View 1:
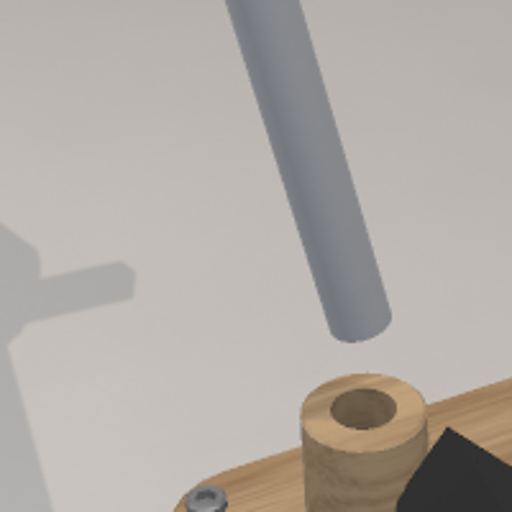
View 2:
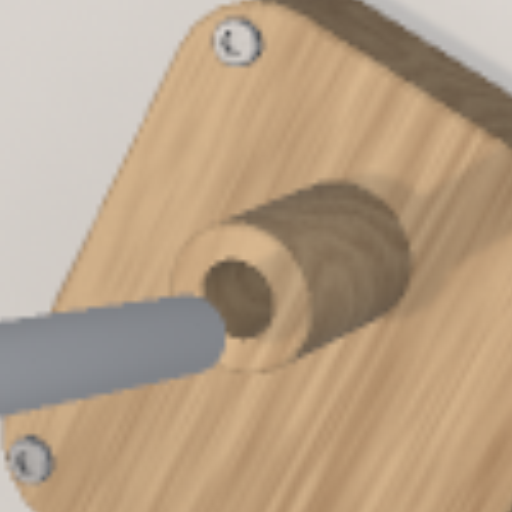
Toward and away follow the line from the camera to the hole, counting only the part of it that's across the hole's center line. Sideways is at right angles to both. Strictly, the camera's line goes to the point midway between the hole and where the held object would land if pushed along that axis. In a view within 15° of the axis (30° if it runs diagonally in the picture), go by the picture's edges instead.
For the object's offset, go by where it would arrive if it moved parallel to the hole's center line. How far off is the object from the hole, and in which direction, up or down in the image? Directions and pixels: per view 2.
1 mm down
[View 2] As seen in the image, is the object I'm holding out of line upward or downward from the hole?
downward
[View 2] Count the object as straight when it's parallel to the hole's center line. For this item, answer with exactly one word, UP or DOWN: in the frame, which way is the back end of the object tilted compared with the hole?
UP
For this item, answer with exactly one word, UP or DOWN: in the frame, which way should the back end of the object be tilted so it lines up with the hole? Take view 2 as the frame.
DOWN
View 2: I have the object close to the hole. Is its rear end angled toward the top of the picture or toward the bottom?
Top
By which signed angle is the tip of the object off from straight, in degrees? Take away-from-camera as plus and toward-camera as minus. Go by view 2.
+11.4°
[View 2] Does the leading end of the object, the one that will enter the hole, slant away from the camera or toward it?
away
